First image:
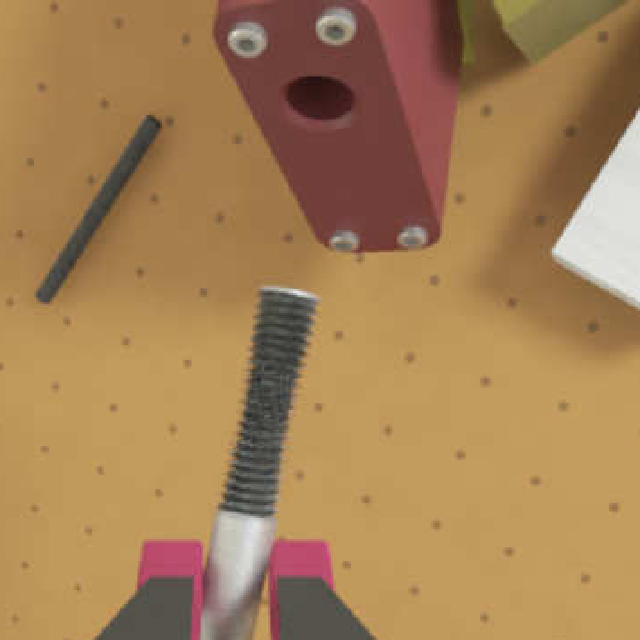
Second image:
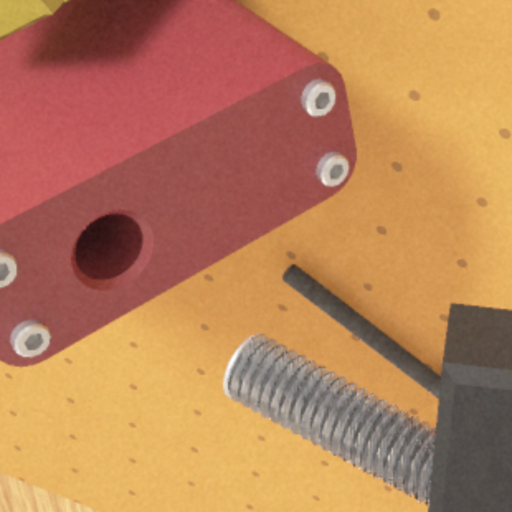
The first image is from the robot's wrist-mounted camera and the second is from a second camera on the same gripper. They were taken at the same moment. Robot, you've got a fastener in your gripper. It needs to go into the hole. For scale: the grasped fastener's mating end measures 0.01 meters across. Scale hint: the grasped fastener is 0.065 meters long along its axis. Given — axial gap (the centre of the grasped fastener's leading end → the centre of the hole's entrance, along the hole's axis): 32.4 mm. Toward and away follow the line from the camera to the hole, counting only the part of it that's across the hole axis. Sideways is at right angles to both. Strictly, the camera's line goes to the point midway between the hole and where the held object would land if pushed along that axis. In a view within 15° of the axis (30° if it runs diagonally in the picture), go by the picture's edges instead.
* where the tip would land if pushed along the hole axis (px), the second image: (119, 249)
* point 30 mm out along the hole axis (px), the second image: (228, 357)
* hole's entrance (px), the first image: (319, 104)
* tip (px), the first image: (290, 292)
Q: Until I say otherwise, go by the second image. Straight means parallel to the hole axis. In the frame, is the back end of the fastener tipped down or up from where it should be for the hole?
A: up
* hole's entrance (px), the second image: (113, 250)
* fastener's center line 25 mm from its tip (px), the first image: (258, 455)
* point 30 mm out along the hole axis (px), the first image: (292, 275)
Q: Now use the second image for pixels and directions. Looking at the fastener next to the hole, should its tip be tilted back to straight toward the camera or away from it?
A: Its tip should be tilted back away from the camera.
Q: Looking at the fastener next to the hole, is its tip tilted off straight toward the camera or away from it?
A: Its tip is tilted off toward the camera.
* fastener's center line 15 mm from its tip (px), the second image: (338, 415)
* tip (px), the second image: (244, 365)
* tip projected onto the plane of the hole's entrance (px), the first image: (318, 108)
